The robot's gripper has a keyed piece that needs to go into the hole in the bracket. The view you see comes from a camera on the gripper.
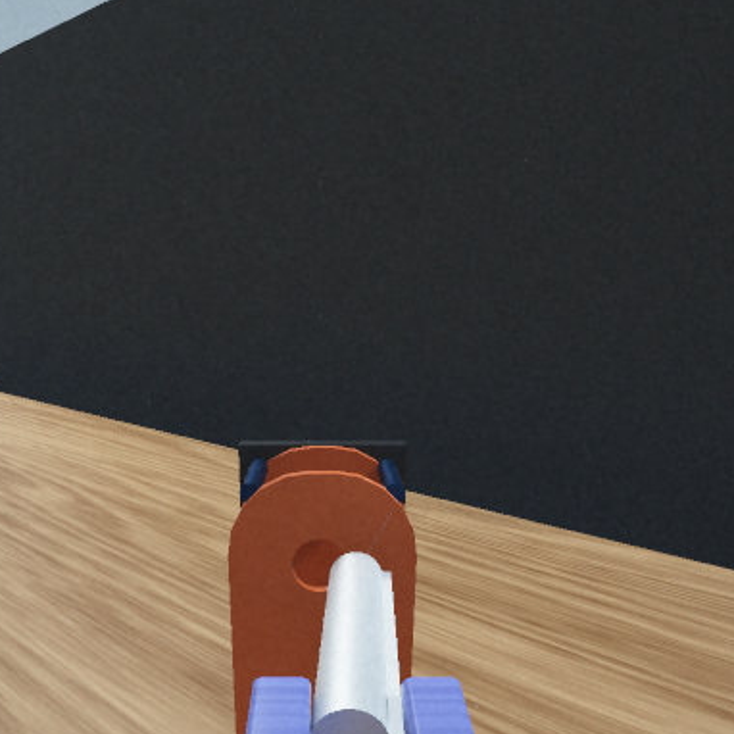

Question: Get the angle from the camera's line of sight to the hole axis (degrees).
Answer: 19

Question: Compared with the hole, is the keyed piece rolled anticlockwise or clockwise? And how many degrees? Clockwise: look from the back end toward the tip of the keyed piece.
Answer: 0 degrees

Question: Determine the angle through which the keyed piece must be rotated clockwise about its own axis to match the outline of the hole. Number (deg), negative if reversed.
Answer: 0

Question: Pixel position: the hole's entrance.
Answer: [319, 565]

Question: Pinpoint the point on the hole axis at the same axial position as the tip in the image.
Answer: [319, 579]

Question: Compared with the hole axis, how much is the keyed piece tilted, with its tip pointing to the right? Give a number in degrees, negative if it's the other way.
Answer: 3

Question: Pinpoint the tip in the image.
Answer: [355, 577]

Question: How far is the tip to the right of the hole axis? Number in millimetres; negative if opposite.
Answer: 8

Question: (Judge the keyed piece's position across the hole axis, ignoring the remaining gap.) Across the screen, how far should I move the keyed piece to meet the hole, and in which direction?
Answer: 8 mm to the left

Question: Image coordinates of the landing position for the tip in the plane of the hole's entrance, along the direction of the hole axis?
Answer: [354, 563]
